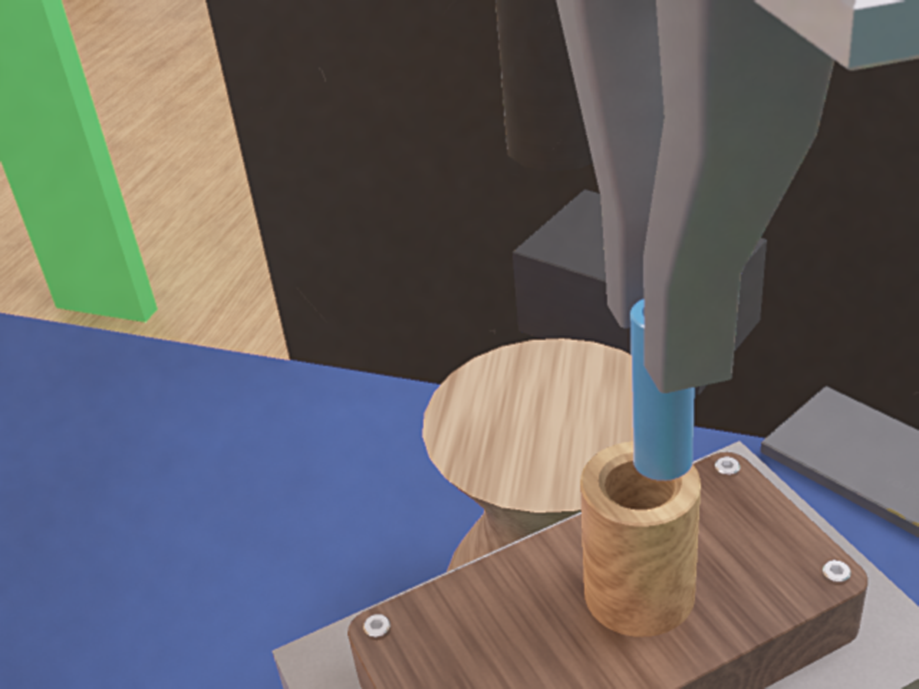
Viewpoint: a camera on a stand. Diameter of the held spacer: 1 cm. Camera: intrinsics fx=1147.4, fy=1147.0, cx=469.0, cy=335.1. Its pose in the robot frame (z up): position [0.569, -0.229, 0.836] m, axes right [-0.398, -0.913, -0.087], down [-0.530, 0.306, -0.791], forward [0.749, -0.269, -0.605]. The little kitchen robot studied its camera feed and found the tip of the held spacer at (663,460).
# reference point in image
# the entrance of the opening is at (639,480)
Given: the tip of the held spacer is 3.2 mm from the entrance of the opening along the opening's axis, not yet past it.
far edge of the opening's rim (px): (640,456)
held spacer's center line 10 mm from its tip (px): (662,415)
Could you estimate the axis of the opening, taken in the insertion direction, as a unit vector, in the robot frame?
[0.00, 0.00, -1.00]
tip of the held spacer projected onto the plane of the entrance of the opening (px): (662,474)
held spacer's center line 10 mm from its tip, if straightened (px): (663,416)
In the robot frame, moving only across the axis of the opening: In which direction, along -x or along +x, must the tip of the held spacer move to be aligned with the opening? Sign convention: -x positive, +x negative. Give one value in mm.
-1
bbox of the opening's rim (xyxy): [604, 456, 675, 505]
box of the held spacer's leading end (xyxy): [633, 441, 692, 480]
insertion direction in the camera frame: [0.09, 0.79, 0.61]
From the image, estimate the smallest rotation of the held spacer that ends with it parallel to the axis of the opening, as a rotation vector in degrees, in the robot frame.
[-1, -3, 0]
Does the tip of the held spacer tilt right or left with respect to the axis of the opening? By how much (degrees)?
right, 0.9°
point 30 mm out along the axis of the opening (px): (640,342)
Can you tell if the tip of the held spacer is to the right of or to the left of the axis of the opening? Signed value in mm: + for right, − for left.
4
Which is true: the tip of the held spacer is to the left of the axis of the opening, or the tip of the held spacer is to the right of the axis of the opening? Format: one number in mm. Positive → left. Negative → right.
-4
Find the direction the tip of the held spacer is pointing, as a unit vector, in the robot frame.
[-0.05, 0.01, -1.00]
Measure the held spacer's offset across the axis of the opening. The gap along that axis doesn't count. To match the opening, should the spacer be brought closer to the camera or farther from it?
Closer
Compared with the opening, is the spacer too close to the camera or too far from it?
Too far
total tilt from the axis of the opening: 2.8°
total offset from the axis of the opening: 4 mm
